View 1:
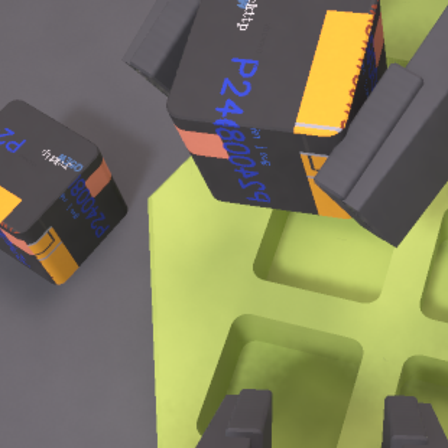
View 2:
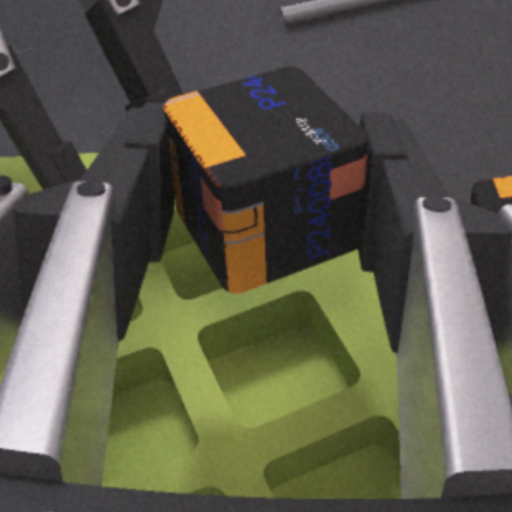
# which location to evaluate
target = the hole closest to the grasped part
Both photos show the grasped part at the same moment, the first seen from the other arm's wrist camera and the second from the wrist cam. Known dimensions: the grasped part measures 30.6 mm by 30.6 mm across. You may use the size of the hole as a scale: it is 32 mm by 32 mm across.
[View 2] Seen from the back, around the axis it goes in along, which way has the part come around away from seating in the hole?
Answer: Counterclockwise
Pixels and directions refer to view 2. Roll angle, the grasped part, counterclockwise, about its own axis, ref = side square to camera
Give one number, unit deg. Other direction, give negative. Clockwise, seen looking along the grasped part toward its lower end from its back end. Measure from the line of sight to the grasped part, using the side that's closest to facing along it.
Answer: 24.2
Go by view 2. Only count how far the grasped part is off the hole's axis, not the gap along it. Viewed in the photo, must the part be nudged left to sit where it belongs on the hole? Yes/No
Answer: Yes
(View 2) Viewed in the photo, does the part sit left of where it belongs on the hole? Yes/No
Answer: No
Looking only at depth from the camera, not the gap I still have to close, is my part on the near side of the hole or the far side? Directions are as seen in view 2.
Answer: It's on the far side.
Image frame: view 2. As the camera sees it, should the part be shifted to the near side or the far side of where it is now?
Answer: the near side
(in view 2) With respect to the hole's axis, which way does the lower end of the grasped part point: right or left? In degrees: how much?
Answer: Left, 2.8°
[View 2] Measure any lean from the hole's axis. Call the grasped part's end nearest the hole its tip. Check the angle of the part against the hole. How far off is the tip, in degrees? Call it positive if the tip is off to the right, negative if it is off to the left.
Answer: -2.8°
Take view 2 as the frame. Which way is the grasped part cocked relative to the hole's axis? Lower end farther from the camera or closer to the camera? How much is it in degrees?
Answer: Closer, 5.6°
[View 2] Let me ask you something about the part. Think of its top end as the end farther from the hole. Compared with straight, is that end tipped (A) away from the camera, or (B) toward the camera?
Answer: A
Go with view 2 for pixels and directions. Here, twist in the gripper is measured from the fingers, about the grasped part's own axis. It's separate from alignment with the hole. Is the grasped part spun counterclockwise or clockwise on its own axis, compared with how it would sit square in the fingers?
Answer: Counterclockwise
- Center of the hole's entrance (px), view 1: (330, 235)
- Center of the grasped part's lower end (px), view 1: (301, 142)
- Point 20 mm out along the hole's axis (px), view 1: (326, 188)
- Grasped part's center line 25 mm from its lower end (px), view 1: (275, 57)
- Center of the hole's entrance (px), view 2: (276, 355)
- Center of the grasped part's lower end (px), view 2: (266, 226)
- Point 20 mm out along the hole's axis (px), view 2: (271, 309)
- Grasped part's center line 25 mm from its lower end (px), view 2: (262, 129)
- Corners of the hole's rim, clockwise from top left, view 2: (192, 330), (307, 286), (366, 380), (241, 432)
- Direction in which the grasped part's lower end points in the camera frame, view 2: [0.02, 0.85, 0.53]
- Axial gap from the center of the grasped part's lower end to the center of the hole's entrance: 42.0 mm
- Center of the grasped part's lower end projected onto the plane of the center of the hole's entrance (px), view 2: (278, 336)
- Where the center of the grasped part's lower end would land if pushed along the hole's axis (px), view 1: (314, 250)
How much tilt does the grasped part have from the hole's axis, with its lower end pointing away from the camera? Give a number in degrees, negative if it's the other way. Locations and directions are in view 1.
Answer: 2.5
